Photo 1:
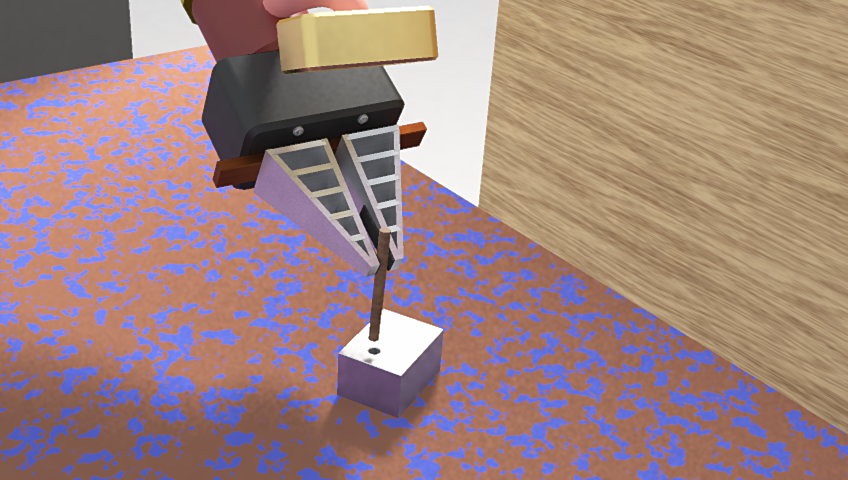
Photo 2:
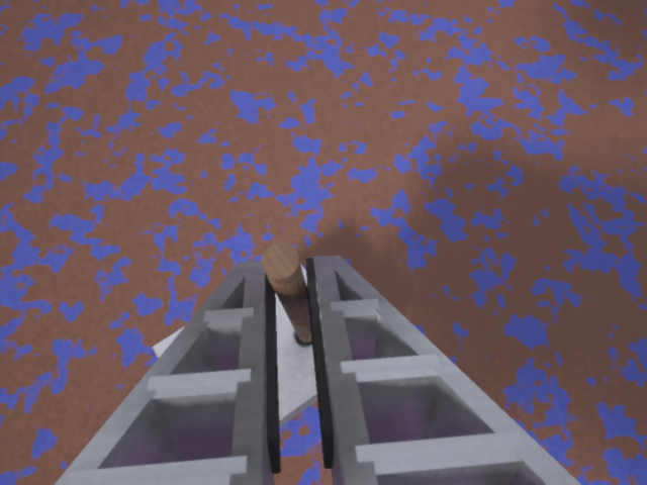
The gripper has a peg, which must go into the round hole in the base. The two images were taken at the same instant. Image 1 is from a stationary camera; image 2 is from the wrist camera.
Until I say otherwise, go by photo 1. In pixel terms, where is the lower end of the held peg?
[373, 339]
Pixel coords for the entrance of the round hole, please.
[374, 350]
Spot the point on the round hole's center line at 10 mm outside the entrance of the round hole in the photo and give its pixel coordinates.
[375, 333]
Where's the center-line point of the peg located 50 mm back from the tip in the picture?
[383, 243]
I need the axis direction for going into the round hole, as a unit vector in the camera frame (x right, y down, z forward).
[-0.06, 0.87, 0.50]
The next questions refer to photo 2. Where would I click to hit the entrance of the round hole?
[305, 334]
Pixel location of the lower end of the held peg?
[307, 331]
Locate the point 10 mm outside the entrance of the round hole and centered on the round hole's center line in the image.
[305, 325]
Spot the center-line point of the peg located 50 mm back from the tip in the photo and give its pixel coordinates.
[285, 273]
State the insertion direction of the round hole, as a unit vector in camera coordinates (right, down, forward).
[-0.04, 0.39, 0.92]
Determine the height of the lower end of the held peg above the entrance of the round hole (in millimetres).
6.5 mm
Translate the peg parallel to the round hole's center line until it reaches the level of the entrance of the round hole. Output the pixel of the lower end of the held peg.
[307, 336]
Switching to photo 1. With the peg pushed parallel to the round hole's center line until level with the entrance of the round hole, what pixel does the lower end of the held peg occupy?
[372, 350]
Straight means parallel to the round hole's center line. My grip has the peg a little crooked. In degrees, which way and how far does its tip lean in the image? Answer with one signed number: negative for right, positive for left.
3°
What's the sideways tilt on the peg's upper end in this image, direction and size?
Right, 3°
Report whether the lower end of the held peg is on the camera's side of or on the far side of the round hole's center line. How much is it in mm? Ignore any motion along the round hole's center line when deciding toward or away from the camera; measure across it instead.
Far side, 0.3 mm
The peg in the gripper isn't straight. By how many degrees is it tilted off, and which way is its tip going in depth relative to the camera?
4°, tip toward the camera
